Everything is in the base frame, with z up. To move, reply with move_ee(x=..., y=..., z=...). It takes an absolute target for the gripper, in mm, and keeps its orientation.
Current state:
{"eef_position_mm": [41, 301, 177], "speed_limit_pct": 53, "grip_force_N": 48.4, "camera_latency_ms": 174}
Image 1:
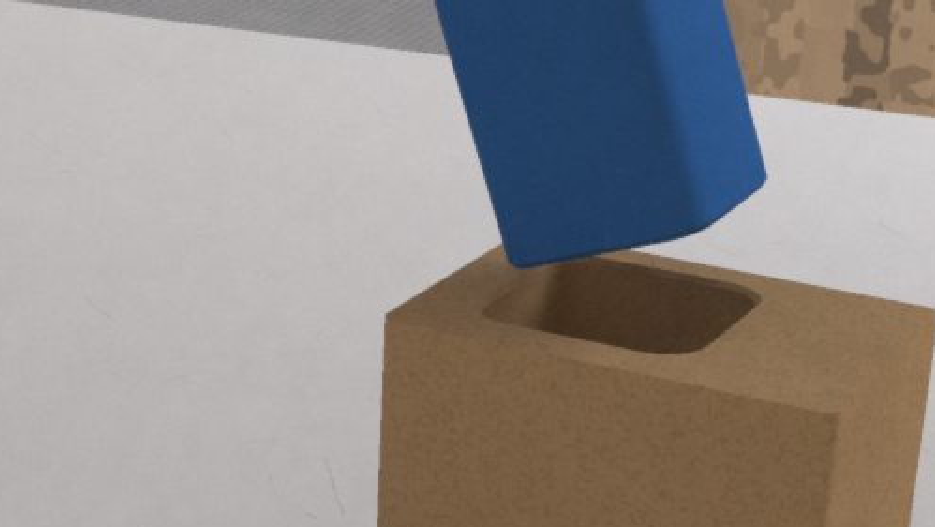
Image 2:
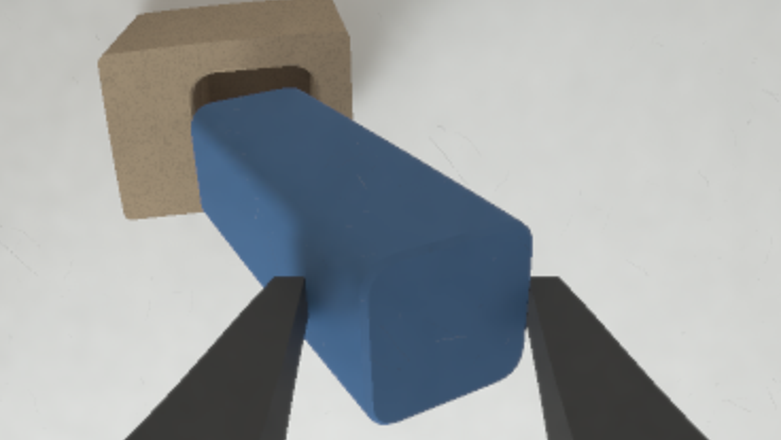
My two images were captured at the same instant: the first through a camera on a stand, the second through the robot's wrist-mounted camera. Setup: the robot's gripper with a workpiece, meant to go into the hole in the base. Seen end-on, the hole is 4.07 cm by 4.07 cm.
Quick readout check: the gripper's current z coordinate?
177 mm
